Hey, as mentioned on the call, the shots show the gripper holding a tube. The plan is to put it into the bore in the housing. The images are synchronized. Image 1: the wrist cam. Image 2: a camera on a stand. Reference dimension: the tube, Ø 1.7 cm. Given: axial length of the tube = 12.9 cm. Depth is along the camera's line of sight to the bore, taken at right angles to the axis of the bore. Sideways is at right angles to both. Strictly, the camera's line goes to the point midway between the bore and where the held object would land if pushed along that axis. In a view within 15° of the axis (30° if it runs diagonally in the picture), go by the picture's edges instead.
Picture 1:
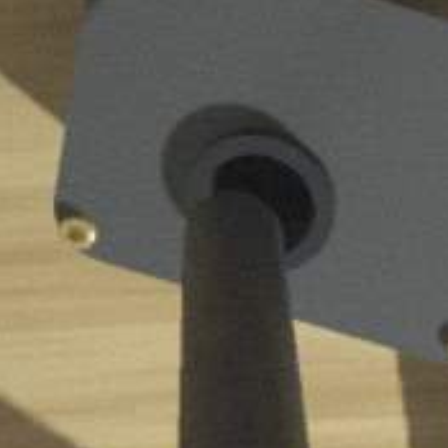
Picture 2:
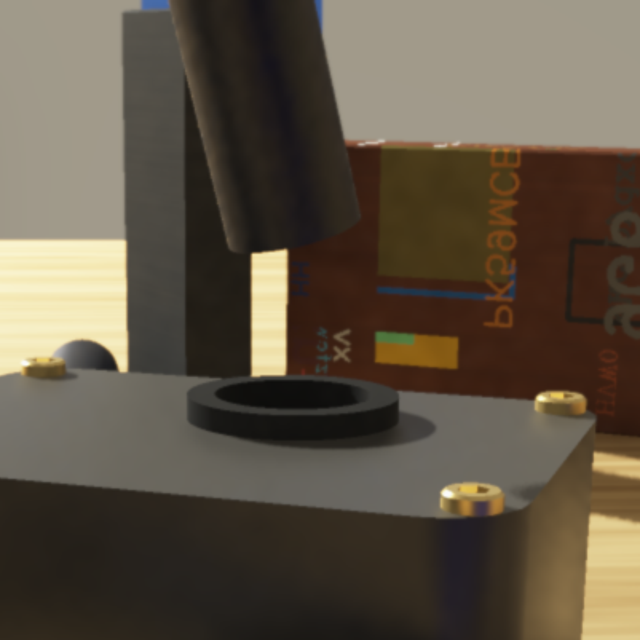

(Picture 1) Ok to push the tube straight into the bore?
Not yet. Swing the tube's tail end 8° left and 13° away from the camera, pivoting on its tip. Shift the tube 2 mm right and 4 mm away from the camera. Then guide it straight in.
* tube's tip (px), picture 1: (233, 238)
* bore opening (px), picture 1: (259, 206)
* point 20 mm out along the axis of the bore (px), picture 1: (237, 256)
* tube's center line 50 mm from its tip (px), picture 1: (238, 345)
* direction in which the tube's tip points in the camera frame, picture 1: [-0.14, -0.46, 0.88]
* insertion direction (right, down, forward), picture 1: [0.09, -0.58, 0.81]
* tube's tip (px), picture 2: (294, 231)
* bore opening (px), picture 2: (293, 393)
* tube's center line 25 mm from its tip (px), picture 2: (248, 29)
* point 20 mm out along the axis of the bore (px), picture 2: (295, 239)
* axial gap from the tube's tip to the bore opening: 21 mm
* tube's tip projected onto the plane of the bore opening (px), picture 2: (292, 400)
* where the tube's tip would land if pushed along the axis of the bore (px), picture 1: (257, 185)
